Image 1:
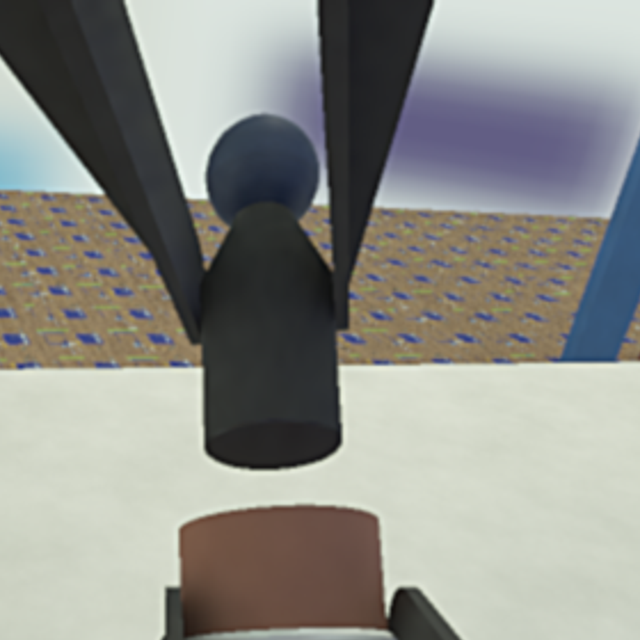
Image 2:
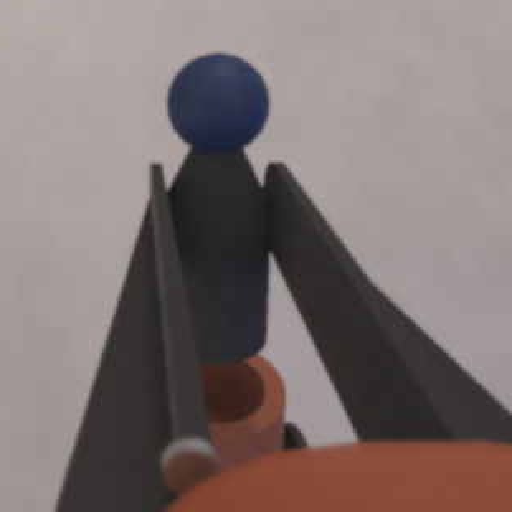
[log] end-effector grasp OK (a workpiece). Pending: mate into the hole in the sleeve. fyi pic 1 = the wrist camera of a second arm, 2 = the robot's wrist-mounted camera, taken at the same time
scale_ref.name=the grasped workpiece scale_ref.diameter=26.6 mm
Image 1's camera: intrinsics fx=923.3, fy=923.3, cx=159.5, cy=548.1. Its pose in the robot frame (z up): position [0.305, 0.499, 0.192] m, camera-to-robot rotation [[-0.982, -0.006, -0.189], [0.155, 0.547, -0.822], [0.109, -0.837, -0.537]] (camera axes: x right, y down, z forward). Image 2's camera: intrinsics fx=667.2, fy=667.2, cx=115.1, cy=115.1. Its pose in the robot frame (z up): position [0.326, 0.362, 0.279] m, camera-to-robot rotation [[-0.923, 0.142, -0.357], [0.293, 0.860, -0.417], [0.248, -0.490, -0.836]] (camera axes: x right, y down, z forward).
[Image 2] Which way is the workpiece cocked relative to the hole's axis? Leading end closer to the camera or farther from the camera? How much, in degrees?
Closer, 4.8 deg
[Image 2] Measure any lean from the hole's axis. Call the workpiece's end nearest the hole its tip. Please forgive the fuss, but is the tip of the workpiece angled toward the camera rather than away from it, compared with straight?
Yes
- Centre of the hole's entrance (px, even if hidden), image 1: (277, 527)
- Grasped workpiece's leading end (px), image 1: (272, 448)
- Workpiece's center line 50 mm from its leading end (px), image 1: (263, 219)
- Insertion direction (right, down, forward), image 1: [0.03, 0.98, -0.18]
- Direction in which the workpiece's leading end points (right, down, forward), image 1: [0.01, 0.97, -0.26]
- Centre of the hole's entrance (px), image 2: (212, 384)
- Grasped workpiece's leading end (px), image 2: (213, 334)
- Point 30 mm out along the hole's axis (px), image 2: (215, 285)
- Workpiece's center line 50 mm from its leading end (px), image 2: (216, 145)
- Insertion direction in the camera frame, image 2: [0.02, 0.95, 0.31]
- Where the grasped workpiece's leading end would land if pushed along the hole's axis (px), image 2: (212, 384)
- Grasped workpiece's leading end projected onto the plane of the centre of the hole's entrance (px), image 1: (277, 527)
